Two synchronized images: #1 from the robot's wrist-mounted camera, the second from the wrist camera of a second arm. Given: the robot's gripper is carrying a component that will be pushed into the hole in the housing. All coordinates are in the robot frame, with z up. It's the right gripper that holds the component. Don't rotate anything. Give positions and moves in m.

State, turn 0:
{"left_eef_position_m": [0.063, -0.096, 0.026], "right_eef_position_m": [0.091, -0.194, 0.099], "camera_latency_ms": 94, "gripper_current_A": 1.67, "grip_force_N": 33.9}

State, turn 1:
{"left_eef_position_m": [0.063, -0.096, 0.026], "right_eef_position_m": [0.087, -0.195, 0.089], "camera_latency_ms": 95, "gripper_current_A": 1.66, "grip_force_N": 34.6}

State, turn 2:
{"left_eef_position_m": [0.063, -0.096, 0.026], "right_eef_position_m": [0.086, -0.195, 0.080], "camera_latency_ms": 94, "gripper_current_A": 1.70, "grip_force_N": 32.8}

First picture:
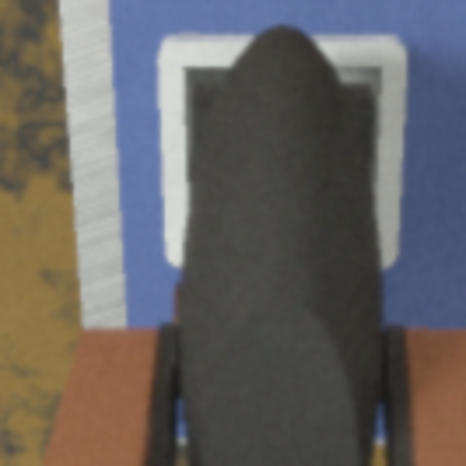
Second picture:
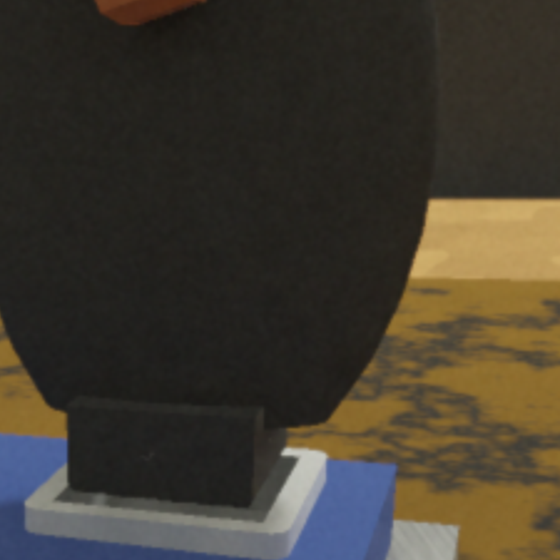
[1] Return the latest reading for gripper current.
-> 1.70 A
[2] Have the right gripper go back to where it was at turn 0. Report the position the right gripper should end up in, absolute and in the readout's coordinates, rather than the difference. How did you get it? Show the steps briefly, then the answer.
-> Now at [0.086, -0.195, 0.080]
Move by [0.005, 0.001, 0.019]
x: 0.086 + 0.005 = 0.091
y: -0.195 + 0.001 = -0.194
z: 0.080 + 0.019 = 0.099
So: [0.091, -0.194, 0.099]
